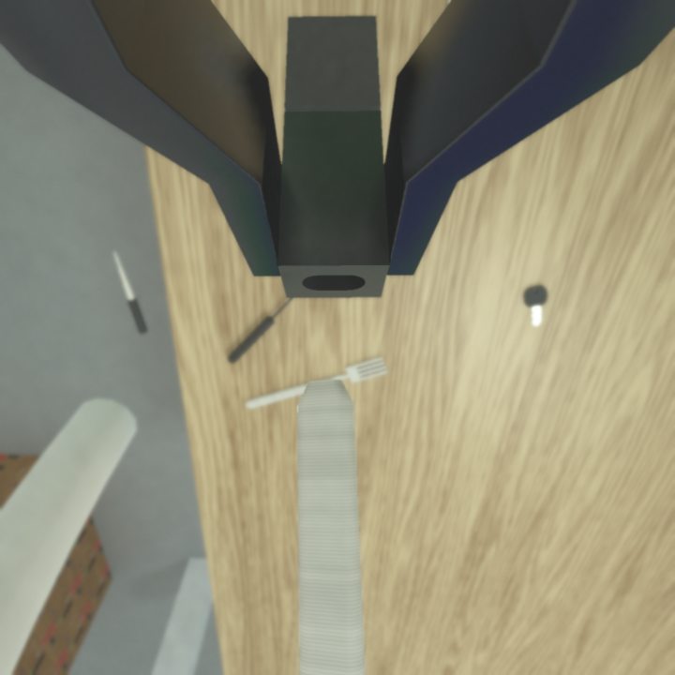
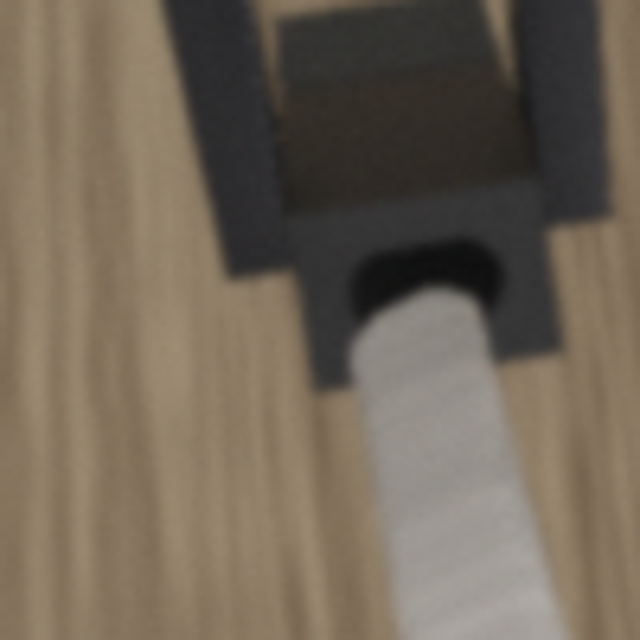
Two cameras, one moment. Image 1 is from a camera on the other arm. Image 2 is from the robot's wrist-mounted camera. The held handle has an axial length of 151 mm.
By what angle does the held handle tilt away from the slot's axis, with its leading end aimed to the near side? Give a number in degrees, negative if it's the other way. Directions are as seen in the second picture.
3.7

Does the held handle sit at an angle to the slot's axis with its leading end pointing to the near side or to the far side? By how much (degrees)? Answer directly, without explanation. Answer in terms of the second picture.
3.7 degrees to the near side

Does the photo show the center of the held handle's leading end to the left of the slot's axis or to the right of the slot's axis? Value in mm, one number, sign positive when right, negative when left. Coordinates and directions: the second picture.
-1.6

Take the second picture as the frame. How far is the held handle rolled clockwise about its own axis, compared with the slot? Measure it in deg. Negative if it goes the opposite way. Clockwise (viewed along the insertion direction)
-17.7

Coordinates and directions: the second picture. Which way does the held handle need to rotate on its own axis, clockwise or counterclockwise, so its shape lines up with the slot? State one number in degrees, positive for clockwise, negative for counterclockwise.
17.7

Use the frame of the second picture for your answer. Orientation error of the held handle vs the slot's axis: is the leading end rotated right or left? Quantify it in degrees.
1.3 degrees left

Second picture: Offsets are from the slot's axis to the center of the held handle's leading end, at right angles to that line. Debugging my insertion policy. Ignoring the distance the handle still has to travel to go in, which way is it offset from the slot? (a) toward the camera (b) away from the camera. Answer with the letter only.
a

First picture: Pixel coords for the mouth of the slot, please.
(333, 283)

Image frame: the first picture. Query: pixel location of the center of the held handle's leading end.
(324, 380)

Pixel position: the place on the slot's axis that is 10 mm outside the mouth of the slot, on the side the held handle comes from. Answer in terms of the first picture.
(334, 330)

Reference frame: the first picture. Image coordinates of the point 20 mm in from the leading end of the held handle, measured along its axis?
(327, 505)

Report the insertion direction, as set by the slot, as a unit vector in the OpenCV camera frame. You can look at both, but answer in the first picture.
[0.00, -0.95, 0.32]

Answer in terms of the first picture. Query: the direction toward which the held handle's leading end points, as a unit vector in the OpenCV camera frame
[-0.03, -0.96, 0.26]

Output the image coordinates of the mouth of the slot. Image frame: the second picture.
(426, 286)

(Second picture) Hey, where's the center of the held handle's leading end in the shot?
(410, 316)

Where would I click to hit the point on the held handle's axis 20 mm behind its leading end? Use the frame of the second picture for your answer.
(436, 431)

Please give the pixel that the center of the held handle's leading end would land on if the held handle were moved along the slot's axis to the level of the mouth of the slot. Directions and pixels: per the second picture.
(396, 229)

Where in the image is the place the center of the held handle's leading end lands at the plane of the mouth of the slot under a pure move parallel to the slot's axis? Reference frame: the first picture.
(324, 271)
